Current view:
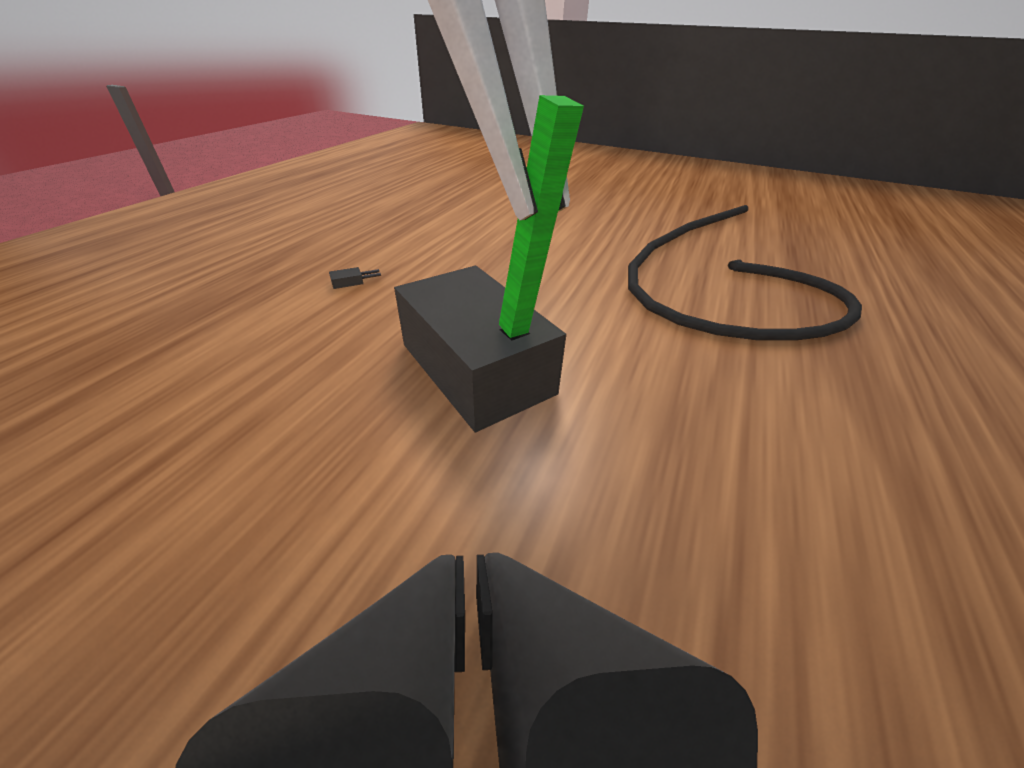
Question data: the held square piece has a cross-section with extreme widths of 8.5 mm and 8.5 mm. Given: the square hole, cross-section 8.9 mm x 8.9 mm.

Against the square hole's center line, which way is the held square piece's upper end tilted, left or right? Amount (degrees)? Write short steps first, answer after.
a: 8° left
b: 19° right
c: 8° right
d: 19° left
Tip at (513, 328)
50 mm back along its center line: (540, 201)
If it were straight, that would be at (518, 194)
The difference has a component of 22.2 px right
At about 3.23 px/mm, that's 22.2 / 3.23 = 6.9 mm
Its upper end leans asin(6.9 / 50) = 8° that way, so its tip points left
=> c
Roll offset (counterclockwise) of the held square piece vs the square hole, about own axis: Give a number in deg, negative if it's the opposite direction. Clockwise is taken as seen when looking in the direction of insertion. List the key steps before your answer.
Across its tip, its midline runs from (504, 330) to (522, 326)
Matched to the square hole, that would run from (504, 331) to (522, 325)
So it's rolled about 1° clockwise
=> -1
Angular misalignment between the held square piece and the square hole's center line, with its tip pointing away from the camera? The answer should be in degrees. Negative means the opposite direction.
+4
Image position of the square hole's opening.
(514, 331)
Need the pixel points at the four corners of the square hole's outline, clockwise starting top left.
(499, 329), (517, 323), (530, 333), (511, 340)
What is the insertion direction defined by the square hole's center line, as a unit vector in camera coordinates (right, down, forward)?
[-0.03, 0.75, 0.66]
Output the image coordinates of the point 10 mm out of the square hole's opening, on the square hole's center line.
(515, 309)
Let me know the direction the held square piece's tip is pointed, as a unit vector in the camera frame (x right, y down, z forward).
[-0.16, 0.69, 0.70]
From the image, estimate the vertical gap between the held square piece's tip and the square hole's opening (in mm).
1.1 mm
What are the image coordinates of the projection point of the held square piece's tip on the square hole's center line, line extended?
(514, 329)
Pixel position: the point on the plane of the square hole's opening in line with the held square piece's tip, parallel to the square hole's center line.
(513, 330)
